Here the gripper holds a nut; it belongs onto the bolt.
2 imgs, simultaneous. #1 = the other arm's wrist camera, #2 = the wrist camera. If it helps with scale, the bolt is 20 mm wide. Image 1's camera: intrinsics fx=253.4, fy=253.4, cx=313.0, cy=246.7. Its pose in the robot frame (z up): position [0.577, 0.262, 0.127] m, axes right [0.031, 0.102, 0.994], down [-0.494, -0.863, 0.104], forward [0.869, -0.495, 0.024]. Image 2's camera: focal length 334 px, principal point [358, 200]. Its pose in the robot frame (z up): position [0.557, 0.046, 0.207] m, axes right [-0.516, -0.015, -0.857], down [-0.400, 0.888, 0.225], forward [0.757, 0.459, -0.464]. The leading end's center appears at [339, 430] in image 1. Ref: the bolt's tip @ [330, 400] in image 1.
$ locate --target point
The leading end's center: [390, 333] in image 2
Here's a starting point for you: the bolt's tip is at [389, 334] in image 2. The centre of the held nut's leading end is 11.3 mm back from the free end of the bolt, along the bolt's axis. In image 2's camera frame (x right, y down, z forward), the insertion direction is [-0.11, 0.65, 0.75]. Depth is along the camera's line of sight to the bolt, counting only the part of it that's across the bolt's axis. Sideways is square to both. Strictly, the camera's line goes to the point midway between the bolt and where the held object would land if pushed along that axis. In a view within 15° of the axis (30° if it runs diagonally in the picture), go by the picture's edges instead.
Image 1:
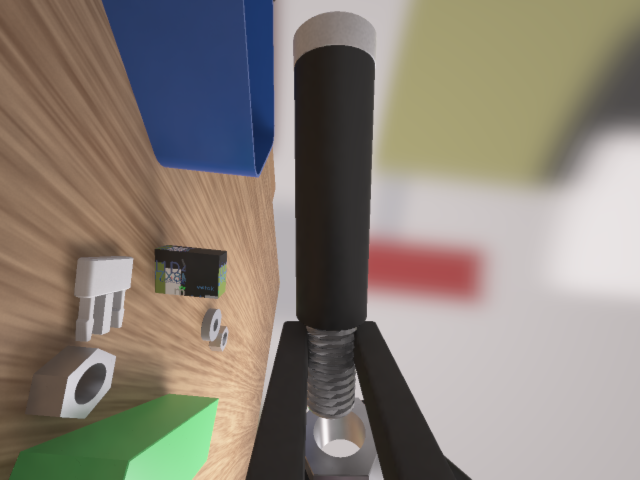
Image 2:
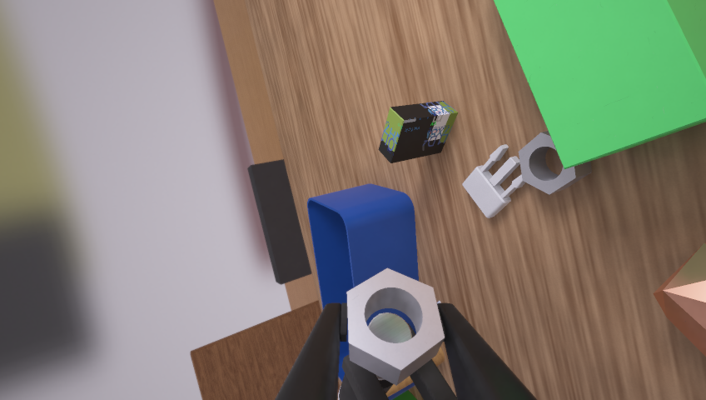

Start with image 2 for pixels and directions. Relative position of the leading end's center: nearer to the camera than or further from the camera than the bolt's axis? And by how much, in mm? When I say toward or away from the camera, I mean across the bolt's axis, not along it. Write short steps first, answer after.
Image 2: leading end at [390, 333], bolt at [389, 334]
Image 1: leading end at [339, 430], bolt at [330, 400]
Let g be the gap along the axis, d the offset away from image 2's camera, and s the offset to the right in image 2
s ≈ -0.2 mm
In image 2 it looks 0.5 mm out along the axis: 0.38 g + 0.93 d = 0.5
In image 1 it looks 9.8 mm out along the axis: 0.77 g - 0.28 d + 0.57 s = 9.8
Solving: g = 11.4 mm, d = -4.1 mm
So: nearer, 4.1 mm
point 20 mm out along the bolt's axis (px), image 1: [329, 445]
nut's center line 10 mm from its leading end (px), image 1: [340, 450]
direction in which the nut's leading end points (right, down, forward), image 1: [-0.08, -0.97, -0.23]
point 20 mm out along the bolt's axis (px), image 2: [399, 315]
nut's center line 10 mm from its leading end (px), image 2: [391, 322]
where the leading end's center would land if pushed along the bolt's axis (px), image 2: [384, 342]
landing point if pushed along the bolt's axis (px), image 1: [339, 404]
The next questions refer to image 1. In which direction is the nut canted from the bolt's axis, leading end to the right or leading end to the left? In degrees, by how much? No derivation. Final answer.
left, 4°
